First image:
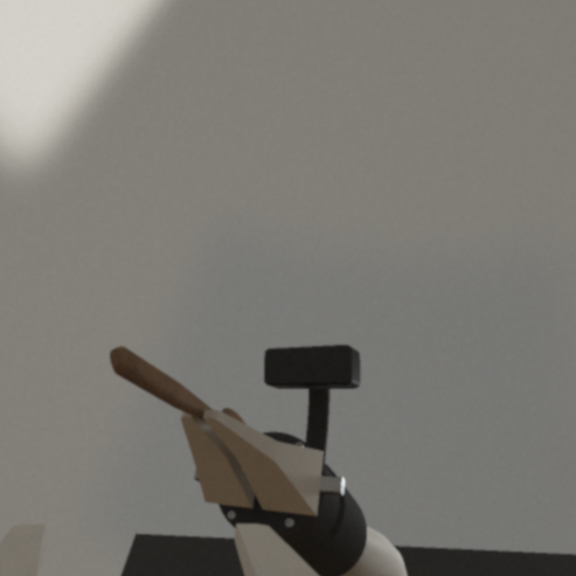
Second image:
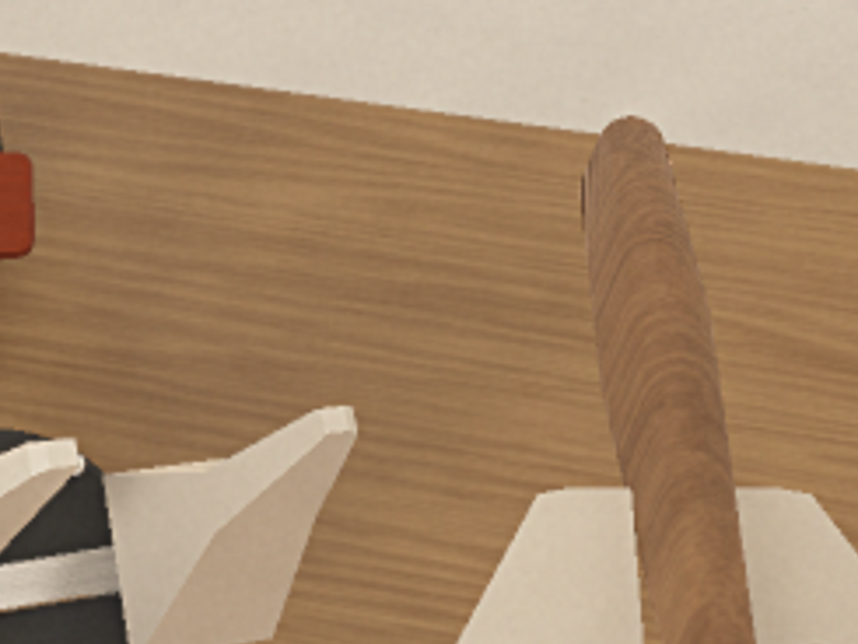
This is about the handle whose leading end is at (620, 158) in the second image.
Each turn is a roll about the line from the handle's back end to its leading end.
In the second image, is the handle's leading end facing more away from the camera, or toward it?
Away
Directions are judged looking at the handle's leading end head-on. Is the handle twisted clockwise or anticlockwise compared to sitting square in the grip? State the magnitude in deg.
Anticlockwise, 21°
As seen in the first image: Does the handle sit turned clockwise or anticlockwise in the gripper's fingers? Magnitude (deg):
Anticlockwise, 21°
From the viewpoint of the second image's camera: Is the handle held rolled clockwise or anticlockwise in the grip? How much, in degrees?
Clockwise, 21°
